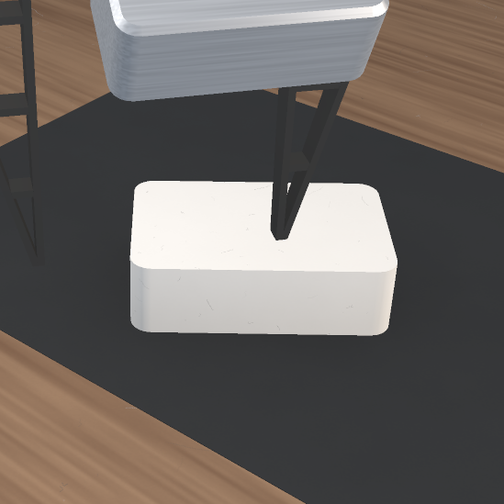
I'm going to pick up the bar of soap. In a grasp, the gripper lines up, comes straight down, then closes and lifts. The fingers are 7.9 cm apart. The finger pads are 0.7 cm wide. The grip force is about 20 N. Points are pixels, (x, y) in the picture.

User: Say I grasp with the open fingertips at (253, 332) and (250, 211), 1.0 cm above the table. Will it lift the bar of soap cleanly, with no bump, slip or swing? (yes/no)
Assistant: yes
